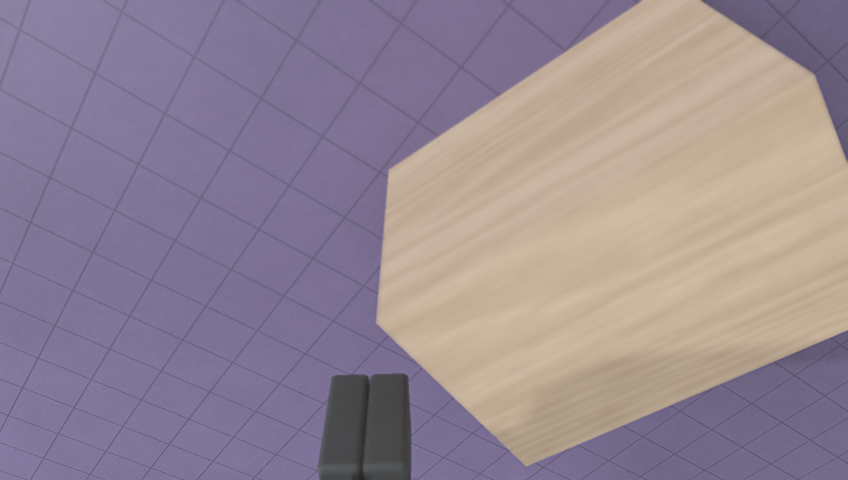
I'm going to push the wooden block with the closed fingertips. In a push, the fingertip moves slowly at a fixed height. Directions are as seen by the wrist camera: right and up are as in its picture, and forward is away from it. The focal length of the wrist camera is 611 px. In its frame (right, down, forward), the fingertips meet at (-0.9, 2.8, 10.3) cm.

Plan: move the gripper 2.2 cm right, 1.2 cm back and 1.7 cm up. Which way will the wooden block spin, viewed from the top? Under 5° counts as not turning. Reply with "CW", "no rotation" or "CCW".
no rotation

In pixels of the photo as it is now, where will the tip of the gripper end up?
(514, 313)

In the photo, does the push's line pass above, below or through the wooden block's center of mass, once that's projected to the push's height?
Through it

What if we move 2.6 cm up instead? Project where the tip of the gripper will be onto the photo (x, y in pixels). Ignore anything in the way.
(373, 252)

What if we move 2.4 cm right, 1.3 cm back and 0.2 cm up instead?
(526, 419)
